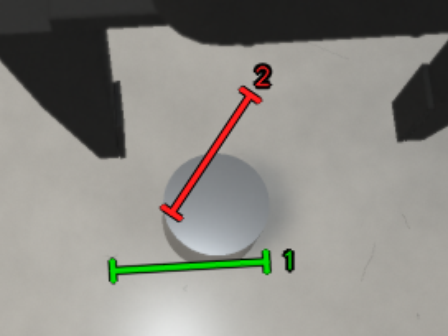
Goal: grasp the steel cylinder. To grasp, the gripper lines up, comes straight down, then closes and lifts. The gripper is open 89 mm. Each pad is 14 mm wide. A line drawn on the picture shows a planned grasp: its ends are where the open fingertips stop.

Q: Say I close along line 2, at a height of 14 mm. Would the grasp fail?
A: Yes.
